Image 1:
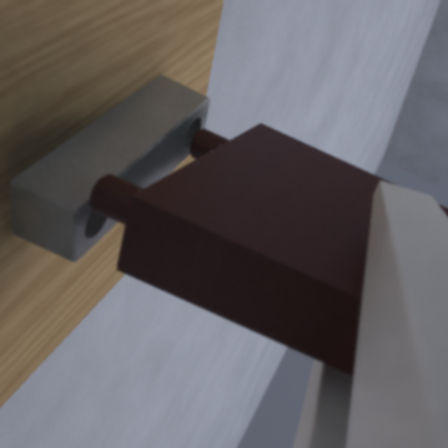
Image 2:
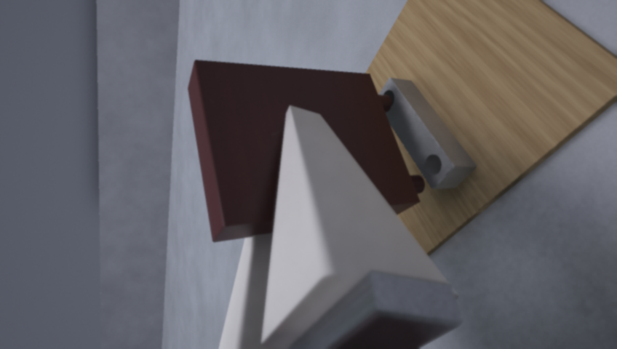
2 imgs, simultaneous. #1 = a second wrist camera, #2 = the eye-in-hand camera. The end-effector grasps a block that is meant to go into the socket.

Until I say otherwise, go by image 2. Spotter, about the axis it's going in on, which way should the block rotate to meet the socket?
Counterclockwise

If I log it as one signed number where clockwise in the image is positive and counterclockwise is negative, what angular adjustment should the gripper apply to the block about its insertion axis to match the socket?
-14°

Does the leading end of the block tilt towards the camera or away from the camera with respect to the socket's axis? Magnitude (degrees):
Towards, 1 degree

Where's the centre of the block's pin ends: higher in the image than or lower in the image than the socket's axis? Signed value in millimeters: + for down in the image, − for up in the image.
4.9

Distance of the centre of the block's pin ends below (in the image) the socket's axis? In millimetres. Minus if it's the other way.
4.9

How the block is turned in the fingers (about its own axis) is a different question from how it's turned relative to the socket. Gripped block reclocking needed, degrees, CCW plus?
+14°

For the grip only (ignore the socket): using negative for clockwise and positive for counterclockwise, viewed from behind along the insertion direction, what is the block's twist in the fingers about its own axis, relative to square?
-14°

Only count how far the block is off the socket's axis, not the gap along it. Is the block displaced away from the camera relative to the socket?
Yes

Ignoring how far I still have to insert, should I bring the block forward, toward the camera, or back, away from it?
I should bring it forward.

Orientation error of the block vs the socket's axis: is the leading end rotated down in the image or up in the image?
Up

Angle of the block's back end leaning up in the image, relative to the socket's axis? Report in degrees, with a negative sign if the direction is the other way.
-2
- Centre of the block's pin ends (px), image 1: (154, 163)
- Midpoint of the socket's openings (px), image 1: (150, 172)
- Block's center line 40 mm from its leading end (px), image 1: (341, 248)
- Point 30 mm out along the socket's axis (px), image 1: (285, 236)
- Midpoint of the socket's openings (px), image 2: (409, 129)
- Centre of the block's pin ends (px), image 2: (402, 142)
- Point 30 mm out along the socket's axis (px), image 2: (345, 126)
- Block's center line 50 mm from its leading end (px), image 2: (285, 145)
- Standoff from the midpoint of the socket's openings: 1.7 mm
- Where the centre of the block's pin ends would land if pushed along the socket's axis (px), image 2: (405, 142)
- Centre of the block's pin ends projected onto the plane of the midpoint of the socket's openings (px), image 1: (146, 159)

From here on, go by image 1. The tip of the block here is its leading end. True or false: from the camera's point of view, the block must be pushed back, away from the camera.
True
